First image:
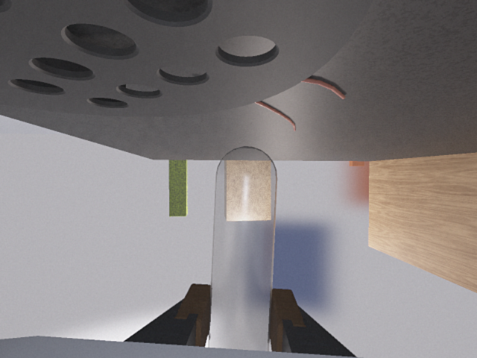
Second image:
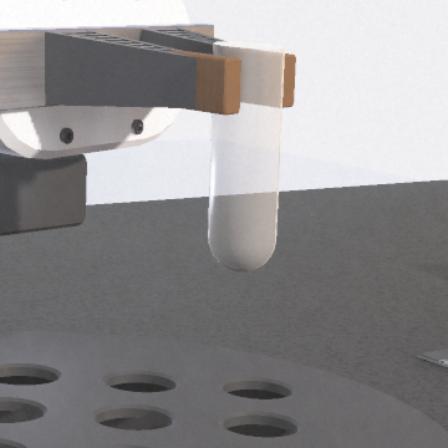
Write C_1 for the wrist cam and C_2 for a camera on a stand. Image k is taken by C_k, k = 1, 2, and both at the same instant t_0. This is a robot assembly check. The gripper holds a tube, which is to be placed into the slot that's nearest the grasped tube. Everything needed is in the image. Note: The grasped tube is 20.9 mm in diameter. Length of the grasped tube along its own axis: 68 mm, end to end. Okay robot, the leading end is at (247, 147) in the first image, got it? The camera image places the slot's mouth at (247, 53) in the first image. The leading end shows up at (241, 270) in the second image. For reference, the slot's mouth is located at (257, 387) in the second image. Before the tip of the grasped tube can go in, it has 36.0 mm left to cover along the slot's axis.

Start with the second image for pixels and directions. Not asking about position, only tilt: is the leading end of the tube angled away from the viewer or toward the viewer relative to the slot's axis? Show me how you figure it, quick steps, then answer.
If it were straight, the tube would be seen about 78° from end-on
It's seen about 76° from end-on
Its rear end leans 78 - 76 = 2° toward the viewer, so its leading end points away from the viewer
Answer: Away
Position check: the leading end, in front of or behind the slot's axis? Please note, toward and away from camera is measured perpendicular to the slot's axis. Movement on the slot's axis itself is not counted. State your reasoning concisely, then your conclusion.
The second image: leading end at (241, 270), slot at (257, 387)
The first image: leading end at (247, 147), slot at (247, 53)
Let g be the gap along the axis, d the offset away from the second image's camera, and s the offset to the right in the second image
s ≈ -7.6 mm
In the second image it looks 36.0 mm out along the axis: 0.96 g + 0.29 d = 36.0
In the first image it looks 0.2 mm across the axis (right is positive): 0.83 d + 0.55 s = 0.2
Solving: g = 35.9 mm, d = 5.3 mm
Answer: Behind
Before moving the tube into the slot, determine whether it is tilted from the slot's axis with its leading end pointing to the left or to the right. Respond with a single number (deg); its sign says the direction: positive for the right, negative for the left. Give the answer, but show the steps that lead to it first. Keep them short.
Leading end at (241, 270)
50 mm back along its center line: (247, 107)
If it were straight, that would be at (252, 106)
The difference has a component of 5.1 px to the left
At about 3.37 px/mm, that's 5.1 / 3.37 = 1.5 mm
Its rear end leans asin(1.5 / 50) = 2° that way, so its leading end points to the right
Answer: 2
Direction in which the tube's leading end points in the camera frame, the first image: [0.05, -1.00, -0.01]
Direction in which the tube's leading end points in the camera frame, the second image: [-0.07, 0.95, 0.31]
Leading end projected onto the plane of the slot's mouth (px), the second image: (233, 381)
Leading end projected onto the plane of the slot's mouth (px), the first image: (247, 39)
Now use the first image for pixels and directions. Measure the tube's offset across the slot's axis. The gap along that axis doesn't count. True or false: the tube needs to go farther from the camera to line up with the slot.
True
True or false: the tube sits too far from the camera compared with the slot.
False
